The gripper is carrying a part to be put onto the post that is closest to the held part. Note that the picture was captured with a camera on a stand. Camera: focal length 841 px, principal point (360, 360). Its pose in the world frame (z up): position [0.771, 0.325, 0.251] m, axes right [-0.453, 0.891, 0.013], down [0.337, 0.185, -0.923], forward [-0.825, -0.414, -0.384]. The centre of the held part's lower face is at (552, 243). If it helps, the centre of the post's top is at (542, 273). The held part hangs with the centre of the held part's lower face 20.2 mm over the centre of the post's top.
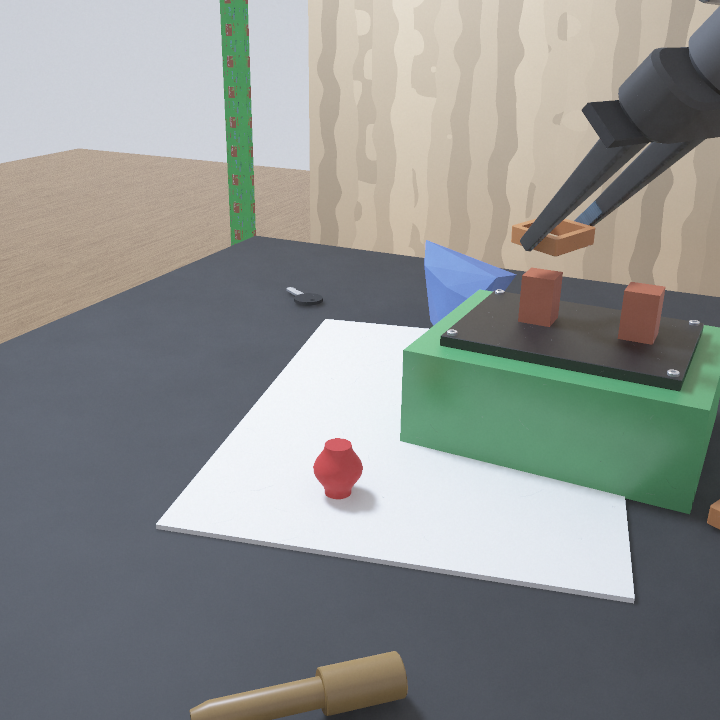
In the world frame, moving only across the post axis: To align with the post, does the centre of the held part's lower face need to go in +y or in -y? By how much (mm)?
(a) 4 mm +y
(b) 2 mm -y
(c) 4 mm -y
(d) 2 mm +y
c

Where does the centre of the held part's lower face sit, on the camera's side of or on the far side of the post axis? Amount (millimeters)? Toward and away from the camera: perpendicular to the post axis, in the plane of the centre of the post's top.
Hard to tell from this view: probably between 7 mm to the camera's side and 3 mm to the far side. I'd look again from closer, or from another side.

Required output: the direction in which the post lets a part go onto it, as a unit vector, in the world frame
[0.00, 0.00, -1.00]

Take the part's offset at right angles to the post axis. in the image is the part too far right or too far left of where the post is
too far right

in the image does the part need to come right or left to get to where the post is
left

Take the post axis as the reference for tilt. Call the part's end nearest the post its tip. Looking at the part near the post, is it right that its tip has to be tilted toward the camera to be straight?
Yes

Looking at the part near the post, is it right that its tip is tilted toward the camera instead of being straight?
No

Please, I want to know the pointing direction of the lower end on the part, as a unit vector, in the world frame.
[-0.07, 0.00, -1.00]

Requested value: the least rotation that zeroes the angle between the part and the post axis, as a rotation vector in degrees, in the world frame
[0, -4, 0]

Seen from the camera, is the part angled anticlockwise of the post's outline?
No

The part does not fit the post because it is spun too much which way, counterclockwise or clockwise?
clockwise

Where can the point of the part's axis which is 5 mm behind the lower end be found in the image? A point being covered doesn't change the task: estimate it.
(552, 235)

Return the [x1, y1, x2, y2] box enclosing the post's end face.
[522, 267, 563, 280]

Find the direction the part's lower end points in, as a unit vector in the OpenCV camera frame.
[0.02, 0.90, 0.44]

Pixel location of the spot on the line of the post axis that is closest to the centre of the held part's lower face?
(545, 242)

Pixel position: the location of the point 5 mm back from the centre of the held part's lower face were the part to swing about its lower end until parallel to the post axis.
(552, 235)

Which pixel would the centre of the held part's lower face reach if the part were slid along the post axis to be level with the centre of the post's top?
(548, 274)
